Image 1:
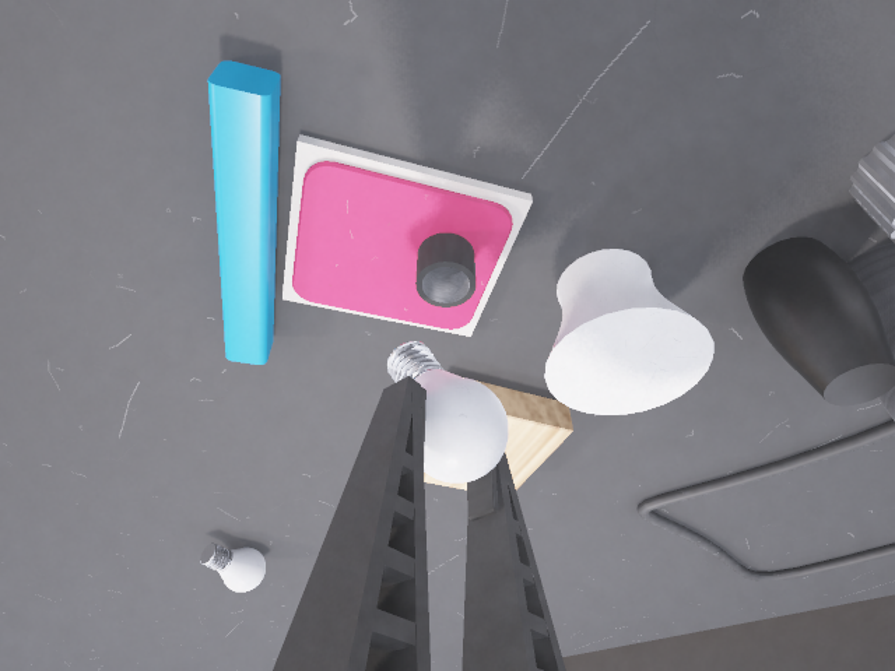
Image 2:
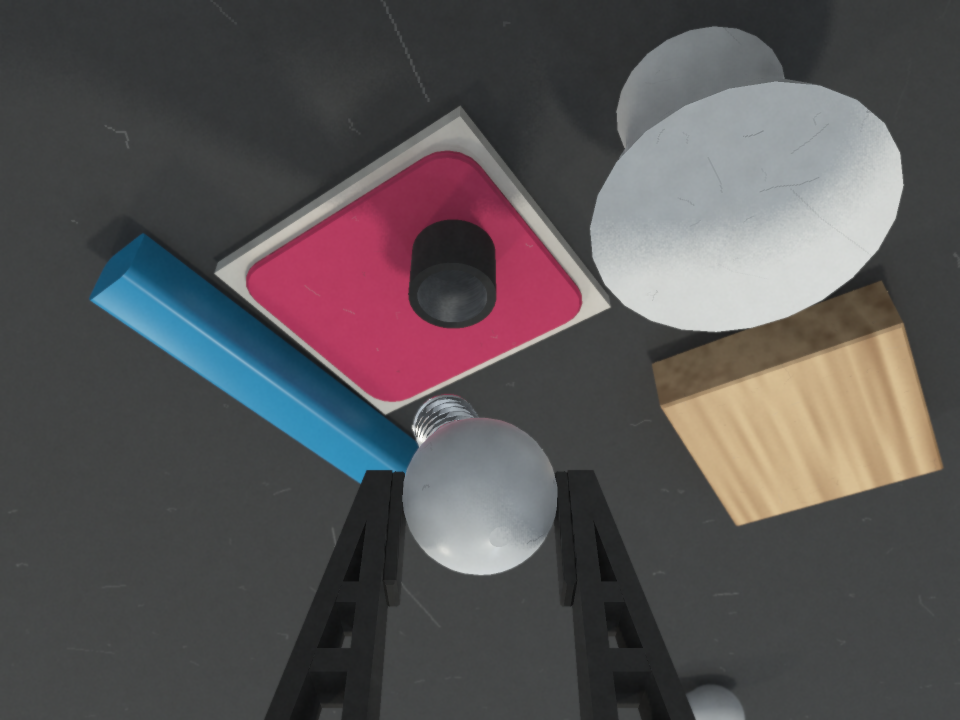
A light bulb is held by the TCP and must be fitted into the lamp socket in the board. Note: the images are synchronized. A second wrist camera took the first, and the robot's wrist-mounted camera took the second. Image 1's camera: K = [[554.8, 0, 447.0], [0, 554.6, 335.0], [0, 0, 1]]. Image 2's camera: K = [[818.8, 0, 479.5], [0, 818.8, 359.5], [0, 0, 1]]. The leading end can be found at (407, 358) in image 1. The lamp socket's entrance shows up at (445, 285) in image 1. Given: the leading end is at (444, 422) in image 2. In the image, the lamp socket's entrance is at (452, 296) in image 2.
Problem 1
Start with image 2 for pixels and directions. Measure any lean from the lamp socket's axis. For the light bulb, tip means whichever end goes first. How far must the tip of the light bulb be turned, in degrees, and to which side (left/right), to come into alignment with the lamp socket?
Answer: 13 degrees, right

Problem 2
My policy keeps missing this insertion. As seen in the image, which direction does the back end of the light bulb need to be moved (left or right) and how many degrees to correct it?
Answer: Left, 13 degrees

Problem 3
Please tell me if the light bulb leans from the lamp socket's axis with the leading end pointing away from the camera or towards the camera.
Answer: away

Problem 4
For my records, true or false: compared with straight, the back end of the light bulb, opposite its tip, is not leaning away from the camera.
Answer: True

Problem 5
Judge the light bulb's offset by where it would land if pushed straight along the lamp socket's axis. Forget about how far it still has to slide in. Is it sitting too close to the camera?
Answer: No

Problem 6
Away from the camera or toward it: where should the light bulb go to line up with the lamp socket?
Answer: Toward it

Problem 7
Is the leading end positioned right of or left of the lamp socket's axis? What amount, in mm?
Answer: left, 0.6 mm

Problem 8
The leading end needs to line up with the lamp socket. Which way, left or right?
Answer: right
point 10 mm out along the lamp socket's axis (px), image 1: (445, 310)
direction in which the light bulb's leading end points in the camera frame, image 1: [-0.47, -0.59, 0.66]
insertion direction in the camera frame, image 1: [0.00, -0.72, 0.69]
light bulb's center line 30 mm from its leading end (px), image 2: (486, 507)
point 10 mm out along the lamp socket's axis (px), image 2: (451, 334)
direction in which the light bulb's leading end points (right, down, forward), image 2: [-0.25, -0.35, 0.90]
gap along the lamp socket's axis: 20.8 mm
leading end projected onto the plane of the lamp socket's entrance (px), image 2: (447, 341)
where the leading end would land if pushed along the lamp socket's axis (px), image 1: (410, 302)
